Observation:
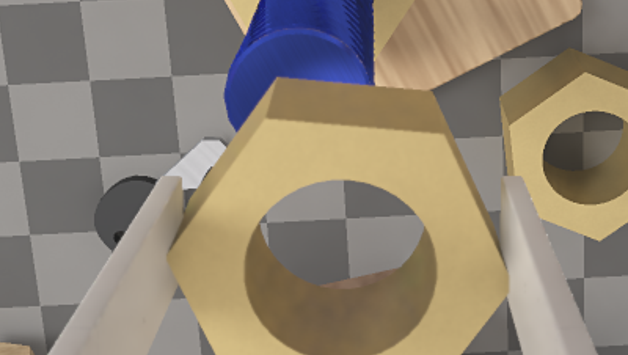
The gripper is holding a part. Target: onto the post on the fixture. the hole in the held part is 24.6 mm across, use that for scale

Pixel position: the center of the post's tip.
[298, 100]
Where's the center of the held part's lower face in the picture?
[342, 210]
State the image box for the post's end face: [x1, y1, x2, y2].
[230, 34, 367, 164]
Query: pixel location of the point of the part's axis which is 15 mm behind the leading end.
[341, 254]
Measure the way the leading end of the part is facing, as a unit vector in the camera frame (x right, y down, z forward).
[-0.02, -0.17, 0.99]
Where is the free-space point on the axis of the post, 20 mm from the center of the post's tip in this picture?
[289, 150]
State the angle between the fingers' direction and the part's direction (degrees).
2
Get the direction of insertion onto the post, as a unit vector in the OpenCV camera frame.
[-0.01, -0.24, 0.97]
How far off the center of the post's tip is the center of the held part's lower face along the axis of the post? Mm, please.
14.2 mm
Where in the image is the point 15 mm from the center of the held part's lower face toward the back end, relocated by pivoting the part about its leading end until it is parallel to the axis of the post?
[339, 261]
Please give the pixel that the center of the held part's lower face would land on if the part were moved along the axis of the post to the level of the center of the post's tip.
[345, 170]
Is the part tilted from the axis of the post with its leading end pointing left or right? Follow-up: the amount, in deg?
0°
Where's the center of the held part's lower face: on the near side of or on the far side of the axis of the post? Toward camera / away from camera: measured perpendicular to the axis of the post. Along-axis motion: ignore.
Far side
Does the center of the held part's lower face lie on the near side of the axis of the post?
No
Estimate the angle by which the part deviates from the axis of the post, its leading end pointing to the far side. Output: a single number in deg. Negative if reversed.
+4
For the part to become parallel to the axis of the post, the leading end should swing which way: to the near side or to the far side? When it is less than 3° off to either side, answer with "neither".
Near side
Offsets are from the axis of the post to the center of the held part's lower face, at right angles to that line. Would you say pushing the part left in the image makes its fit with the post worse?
No
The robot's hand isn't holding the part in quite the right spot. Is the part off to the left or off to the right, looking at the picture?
It's off to the right.
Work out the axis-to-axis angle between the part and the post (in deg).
4
